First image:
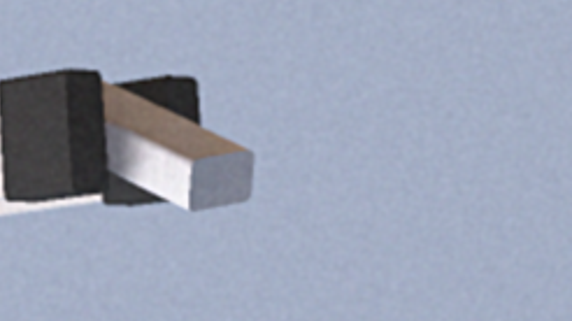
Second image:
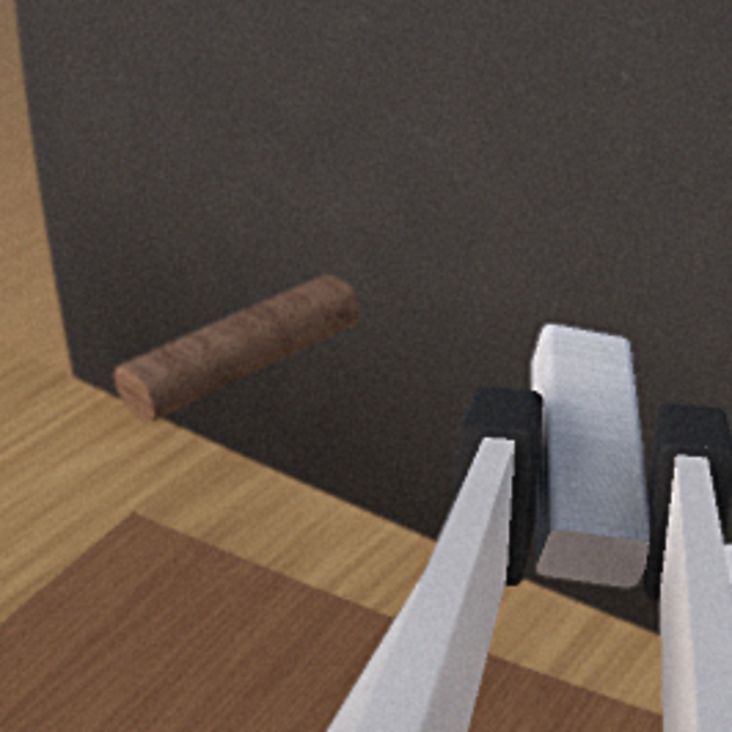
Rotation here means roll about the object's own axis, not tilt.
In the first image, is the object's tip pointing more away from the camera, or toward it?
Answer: toward
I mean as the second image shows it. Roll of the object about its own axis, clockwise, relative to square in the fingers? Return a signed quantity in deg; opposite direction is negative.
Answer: 13
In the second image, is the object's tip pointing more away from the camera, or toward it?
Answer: away
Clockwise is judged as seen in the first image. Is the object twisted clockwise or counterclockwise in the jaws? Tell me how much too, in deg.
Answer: 13 deg counterclockwise
